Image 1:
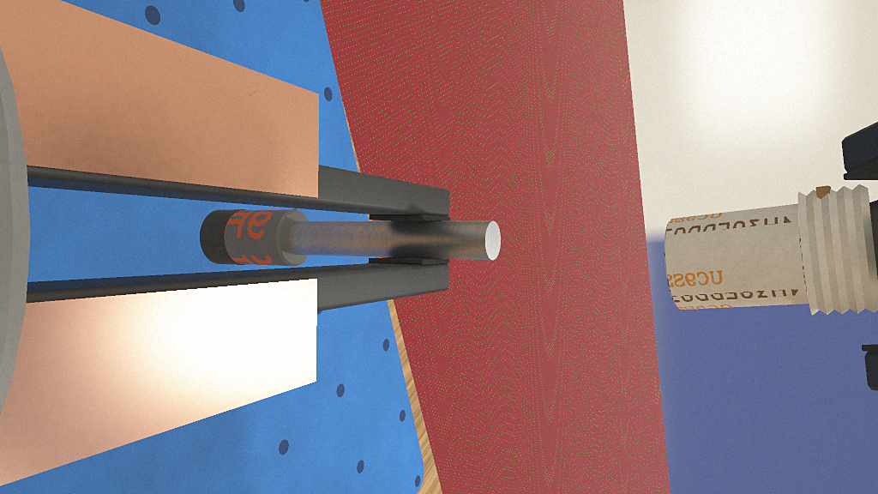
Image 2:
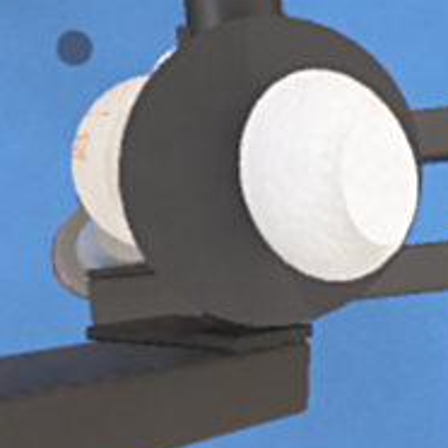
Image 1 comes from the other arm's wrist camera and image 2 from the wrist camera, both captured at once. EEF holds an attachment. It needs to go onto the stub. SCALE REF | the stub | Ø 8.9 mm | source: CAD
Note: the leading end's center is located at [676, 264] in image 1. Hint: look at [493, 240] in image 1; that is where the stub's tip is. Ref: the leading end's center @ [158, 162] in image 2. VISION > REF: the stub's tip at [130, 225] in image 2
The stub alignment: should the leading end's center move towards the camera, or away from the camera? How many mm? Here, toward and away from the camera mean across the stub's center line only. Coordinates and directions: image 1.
away, 0.7 mm

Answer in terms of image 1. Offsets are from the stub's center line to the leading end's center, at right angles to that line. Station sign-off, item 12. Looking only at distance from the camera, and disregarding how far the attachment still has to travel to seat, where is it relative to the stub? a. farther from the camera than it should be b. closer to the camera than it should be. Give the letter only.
b

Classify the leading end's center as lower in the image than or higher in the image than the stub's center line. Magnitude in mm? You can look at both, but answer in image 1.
lower, 4.2 mm

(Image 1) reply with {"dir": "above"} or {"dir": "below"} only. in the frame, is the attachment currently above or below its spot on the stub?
{"dir": "below"}

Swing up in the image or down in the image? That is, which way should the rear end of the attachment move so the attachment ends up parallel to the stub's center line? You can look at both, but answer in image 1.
down

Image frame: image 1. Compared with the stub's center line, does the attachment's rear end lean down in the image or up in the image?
up

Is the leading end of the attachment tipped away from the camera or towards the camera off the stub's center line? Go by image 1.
away

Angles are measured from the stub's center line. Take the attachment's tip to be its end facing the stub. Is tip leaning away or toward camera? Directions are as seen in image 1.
away
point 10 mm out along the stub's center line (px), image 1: [534, 241]
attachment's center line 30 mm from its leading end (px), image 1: [849, 249]
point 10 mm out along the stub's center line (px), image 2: [135, 220]
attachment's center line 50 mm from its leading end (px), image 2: [267, 170]
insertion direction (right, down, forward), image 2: [-0.15, 0.05, 0.99]
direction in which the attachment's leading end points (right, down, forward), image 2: [-0.24, -0.06, 0.97]
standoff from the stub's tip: 40.2 mm
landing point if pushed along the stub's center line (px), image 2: [132, 191]
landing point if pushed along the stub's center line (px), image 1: [491, 259]

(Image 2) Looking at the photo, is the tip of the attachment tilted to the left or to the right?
To the left.
